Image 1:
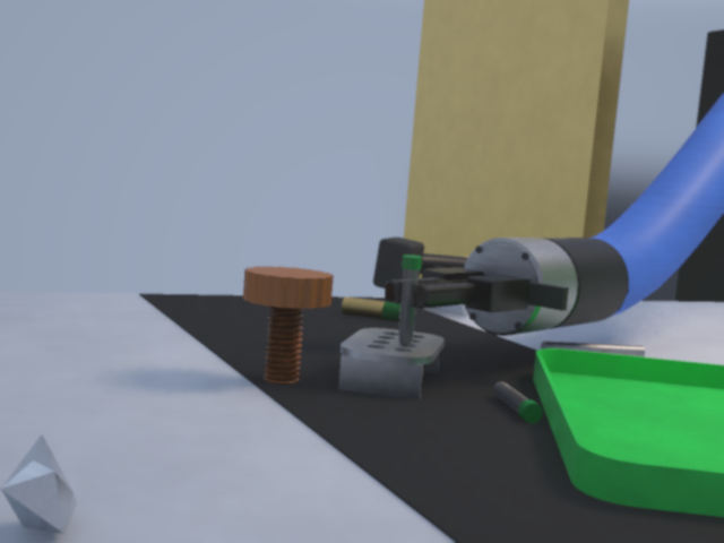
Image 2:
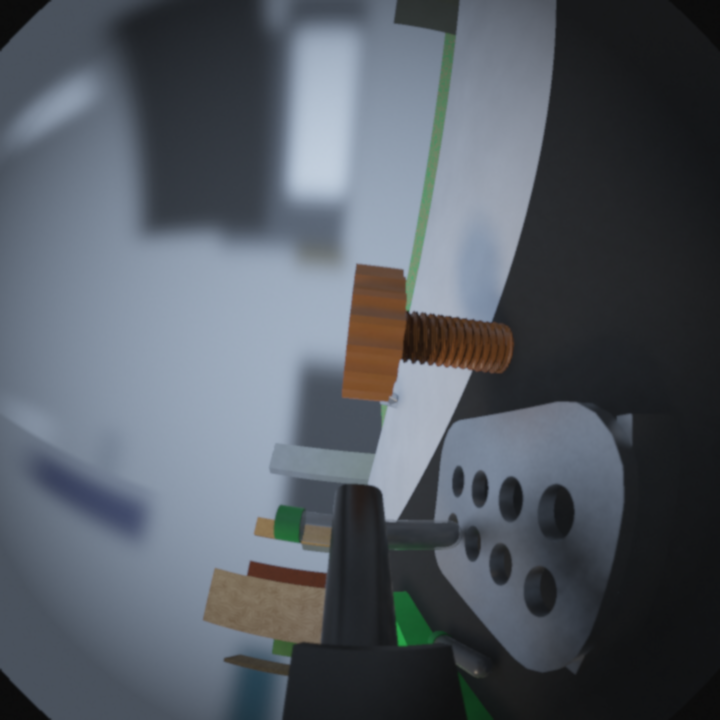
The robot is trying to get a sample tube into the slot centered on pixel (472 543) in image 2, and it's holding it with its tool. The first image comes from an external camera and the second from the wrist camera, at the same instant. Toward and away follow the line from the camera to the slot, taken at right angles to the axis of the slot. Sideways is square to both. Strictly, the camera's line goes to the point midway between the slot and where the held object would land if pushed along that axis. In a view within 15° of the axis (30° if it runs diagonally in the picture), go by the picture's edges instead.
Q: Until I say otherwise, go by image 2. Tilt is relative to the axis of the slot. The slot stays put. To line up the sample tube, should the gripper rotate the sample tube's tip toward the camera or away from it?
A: Rotate the tip 2.8° away from the camera.

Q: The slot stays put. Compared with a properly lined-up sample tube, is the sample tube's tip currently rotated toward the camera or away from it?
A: The tip is rotated 2.8° toward the camera.

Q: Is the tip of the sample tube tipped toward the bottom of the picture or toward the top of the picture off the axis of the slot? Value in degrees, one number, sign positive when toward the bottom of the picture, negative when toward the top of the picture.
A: 0.9

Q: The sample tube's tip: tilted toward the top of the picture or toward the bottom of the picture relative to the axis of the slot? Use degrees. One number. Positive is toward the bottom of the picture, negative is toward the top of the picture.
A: 0.9

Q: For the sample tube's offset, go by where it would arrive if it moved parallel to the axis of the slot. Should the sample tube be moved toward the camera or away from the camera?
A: toward the camera

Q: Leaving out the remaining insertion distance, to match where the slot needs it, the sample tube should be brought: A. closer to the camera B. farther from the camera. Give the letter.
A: A

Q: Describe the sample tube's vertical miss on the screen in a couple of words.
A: Too far up

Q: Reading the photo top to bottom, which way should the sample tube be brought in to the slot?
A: Toward the bottom
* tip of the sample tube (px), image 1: (404, 347)
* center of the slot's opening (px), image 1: (407, 345)
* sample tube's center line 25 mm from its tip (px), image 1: (408, 302)
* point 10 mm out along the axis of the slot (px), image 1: (409, 327)
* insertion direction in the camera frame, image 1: [-0.08, 0.99, 0.11]
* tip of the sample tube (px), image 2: (461, 534)
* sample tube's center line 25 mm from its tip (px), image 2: (373, 533)
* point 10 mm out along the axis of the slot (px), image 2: (436, 546)
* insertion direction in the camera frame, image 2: [0.99, 0.11, 0.03]
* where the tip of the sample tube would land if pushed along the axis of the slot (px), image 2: (461, 534)
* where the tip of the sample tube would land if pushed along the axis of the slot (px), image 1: (404, 347)

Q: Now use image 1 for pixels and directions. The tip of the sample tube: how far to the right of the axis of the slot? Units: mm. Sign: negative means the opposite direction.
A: -1

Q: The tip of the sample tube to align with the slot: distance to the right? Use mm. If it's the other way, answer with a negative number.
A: 1
